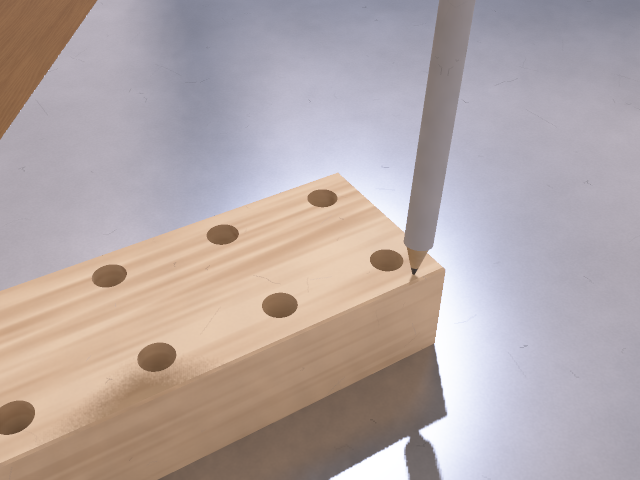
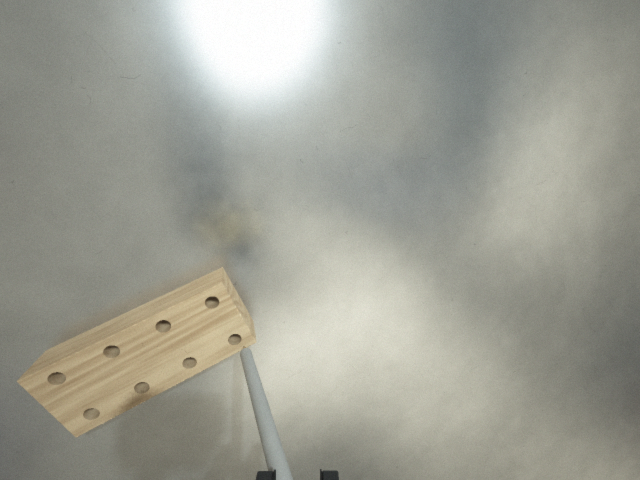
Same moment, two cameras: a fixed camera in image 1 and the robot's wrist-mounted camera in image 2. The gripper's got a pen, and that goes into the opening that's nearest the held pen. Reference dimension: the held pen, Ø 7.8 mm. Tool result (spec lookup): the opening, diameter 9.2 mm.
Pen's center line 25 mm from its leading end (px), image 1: [426, 190]

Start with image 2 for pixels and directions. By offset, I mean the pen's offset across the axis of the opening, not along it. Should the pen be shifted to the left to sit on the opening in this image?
Yes
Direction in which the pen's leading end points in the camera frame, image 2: [-0.37, -0.11, 0.92]
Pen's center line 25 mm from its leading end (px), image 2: [249, 365]
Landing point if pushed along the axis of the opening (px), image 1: [413, 274]
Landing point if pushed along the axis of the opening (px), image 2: [243, 346]
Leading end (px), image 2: [243, 346]
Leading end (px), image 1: [413, 273]
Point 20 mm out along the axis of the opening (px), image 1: [391, 201]
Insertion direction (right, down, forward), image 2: [-0.29, -0.25, 0.92]
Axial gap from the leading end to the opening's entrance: 0.2 mm
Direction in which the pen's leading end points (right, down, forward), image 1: [-0.07, 0.85, 0.51]
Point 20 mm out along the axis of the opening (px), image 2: [235, 357]
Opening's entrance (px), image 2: [234, 339]
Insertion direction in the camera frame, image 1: [0.00, 0.77, 0.64]

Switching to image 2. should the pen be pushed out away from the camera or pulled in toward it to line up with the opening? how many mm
pulled in toward the camera, 6.8 mm

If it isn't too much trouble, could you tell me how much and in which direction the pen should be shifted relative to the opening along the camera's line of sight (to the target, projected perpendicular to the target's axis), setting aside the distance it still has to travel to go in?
6.8 mm toward the camera
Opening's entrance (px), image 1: [386, 260]

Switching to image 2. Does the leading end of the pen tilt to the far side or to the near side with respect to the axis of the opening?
Far side

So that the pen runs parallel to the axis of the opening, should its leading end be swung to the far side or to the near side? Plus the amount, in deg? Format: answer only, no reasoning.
Near side, 8°
